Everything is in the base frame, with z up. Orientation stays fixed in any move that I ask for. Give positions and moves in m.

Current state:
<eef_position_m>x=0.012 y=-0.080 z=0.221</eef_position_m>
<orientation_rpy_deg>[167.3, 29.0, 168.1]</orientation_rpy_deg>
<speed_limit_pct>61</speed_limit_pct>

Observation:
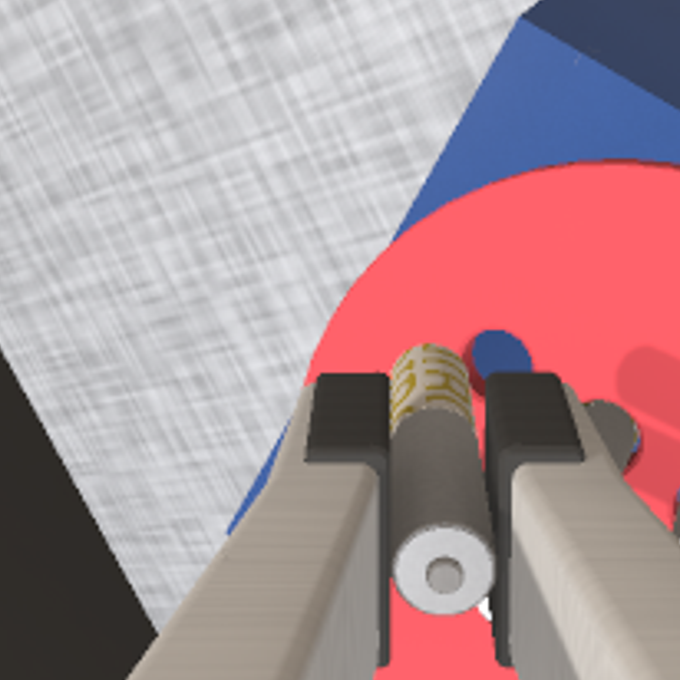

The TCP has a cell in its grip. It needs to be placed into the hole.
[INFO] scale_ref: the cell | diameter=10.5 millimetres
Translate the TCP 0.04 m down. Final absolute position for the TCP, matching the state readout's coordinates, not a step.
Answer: x=0.012 y=-0.080 z=0.181

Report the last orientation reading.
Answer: [167.3, 29.0, 168.1]
